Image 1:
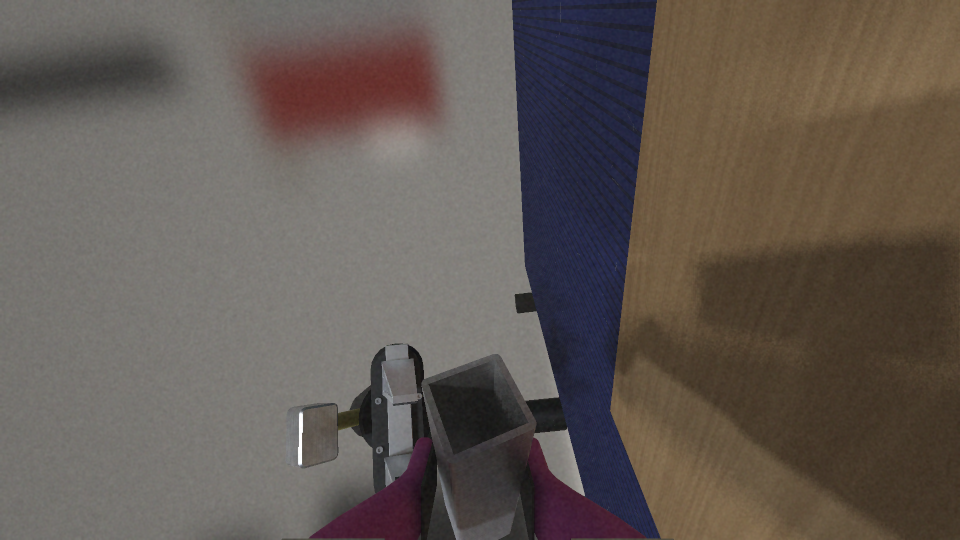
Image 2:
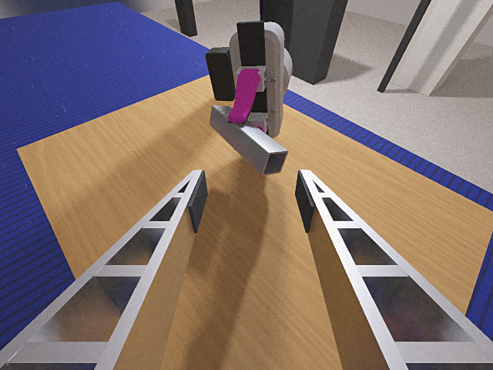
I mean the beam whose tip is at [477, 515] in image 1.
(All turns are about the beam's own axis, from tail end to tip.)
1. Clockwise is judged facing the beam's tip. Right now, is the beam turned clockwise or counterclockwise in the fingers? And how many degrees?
Clockwise, 23°

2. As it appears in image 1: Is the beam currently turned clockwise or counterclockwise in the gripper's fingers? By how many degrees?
Counterclockwise, 23°

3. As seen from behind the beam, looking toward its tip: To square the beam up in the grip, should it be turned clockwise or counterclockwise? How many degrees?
Clockwise, 23°

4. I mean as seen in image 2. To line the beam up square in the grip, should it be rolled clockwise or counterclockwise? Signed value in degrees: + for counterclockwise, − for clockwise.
23

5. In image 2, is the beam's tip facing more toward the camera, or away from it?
Toward
